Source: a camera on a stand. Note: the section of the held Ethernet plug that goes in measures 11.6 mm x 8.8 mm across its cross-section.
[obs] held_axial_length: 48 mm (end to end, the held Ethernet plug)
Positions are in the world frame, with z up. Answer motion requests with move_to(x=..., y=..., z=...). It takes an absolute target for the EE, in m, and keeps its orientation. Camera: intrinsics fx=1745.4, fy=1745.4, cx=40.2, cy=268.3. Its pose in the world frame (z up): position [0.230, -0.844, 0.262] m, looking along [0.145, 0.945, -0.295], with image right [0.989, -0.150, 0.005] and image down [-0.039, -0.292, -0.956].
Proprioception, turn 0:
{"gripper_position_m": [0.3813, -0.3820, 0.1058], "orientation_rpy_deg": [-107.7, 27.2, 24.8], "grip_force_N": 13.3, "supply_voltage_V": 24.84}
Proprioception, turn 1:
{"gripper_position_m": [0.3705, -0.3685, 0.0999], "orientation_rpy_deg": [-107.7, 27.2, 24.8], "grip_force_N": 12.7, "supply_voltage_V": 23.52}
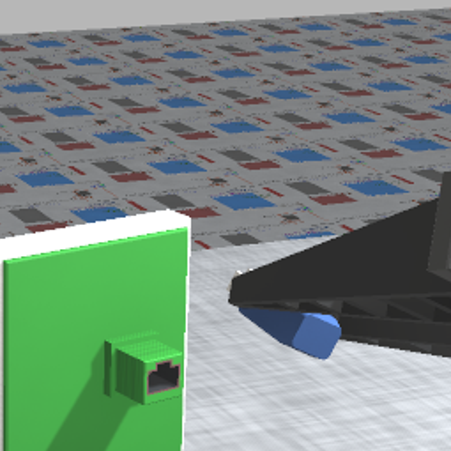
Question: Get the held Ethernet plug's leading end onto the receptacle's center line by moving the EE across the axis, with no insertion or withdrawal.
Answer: move_to(x=0.3694, y=-0.3690, z=0.0576)
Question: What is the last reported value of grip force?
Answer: 12.7 N
